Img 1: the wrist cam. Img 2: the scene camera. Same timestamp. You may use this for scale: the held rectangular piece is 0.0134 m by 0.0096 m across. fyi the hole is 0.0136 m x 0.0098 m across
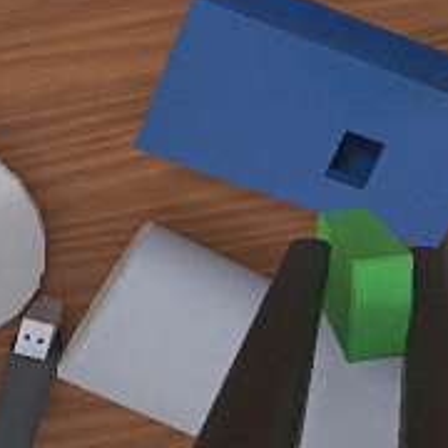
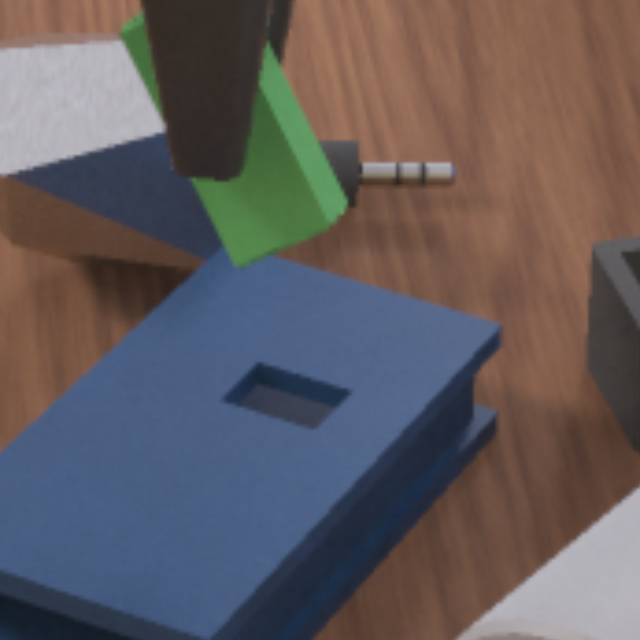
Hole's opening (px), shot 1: [354, 160]
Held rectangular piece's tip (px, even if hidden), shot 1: [340, 247]
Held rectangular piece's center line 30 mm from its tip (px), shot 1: [377, 300]
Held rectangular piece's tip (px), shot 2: [294, 239]
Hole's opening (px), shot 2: [286, 395]
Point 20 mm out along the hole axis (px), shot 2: [288, 260]
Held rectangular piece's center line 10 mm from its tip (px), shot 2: [258, 167]
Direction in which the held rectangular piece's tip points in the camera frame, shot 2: [0.43, 0.90, 0.08]
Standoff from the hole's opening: 23.4 mm
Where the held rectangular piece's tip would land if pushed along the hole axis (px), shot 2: [291, 397]
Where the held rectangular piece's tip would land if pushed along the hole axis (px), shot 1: [353, 163]
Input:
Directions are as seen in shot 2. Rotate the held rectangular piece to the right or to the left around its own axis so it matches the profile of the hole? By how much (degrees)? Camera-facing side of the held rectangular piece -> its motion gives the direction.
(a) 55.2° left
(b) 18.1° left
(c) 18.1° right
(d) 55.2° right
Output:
b
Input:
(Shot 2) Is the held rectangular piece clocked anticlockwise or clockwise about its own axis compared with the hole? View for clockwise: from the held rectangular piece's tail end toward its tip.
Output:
Anticlockwise
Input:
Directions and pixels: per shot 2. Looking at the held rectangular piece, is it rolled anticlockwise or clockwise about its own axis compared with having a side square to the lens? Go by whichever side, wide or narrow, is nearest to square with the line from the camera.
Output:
Clockwise
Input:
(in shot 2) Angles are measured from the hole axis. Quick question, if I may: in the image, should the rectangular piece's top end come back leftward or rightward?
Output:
It should come back 27.0° rightward.
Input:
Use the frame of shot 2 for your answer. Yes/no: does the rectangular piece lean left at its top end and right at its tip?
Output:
yes
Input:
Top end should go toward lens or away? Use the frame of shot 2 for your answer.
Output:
toward
